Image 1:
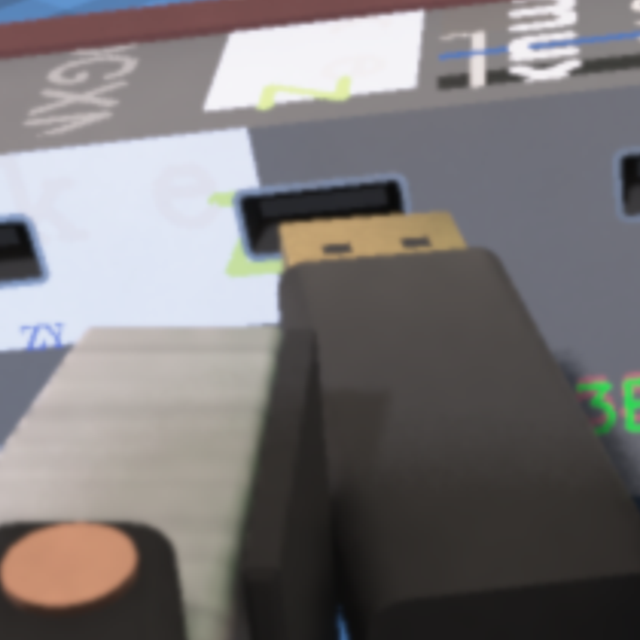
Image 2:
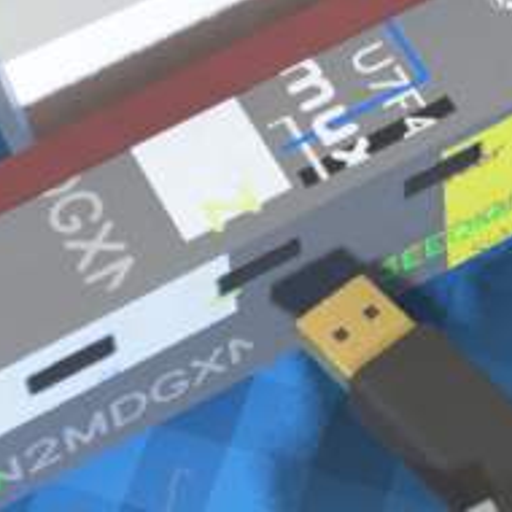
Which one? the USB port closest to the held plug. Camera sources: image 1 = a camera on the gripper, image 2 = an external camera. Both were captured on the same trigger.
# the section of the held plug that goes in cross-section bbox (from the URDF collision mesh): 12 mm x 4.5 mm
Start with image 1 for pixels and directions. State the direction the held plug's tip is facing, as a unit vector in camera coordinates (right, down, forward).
[-0.20, -0.56, 0.80]
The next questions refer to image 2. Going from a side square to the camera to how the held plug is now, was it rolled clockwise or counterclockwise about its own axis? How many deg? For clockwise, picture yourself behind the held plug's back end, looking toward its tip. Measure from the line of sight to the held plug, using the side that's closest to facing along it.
24° clockwise
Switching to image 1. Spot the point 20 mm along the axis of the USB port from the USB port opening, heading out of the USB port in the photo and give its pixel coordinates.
x=300, y=347
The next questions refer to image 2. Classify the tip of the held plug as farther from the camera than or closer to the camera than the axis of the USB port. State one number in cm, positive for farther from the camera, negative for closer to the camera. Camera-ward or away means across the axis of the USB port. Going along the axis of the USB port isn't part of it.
-0.17
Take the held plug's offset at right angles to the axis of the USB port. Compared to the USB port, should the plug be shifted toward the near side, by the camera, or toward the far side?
Toward the far side, 1.7 mm.
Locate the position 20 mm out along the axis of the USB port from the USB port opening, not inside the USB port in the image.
x=331, y=381
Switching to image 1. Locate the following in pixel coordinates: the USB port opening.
x=324, y=218
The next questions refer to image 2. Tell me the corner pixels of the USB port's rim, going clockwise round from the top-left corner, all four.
x=218, y=278, x=298, y=236, x=301, y=254, x=222, y=295
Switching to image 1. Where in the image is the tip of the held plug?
x=366, y=247
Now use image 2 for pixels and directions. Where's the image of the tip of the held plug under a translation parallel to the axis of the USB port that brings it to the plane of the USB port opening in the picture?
x=287, y=241
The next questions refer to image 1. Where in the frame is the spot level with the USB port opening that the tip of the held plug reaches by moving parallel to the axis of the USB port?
x=376, y=179
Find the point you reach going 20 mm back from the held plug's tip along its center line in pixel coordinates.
x=411, y=367
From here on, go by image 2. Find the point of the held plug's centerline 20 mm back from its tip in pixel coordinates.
x=428, y=403
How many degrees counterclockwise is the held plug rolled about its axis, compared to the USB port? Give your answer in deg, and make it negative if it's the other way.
-6
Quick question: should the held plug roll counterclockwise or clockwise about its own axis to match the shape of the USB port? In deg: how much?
6° counterclockwise
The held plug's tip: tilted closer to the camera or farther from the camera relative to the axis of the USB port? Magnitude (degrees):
1° farther
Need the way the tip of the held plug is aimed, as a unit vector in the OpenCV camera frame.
[-0.64, -0.51, 0.57]
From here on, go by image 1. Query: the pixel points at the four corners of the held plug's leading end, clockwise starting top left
x=278, y=223, x=450, y=209, x=451, y=271, x=283, y=285
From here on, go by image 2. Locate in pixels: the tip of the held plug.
x=327, y=306
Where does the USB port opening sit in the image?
x=260, y=265
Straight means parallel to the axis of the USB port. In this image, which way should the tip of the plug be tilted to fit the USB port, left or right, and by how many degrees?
Right, 13 degrees
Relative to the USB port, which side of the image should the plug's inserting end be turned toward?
Right
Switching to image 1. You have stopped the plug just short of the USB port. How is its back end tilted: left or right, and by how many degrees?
Right, 10°
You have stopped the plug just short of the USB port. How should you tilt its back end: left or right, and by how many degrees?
Left, 10°
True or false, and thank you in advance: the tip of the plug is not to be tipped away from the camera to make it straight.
True
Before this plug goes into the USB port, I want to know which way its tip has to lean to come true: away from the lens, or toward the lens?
Toward the lens
